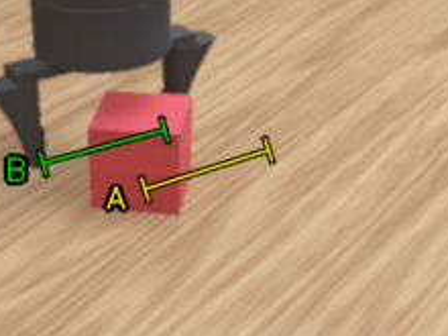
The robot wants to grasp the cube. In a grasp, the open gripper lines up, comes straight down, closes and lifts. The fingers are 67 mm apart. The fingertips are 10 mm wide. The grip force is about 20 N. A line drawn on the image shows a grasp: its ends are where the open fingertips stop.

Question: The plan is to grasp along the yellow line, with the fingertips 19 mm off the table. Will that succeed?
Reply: No.
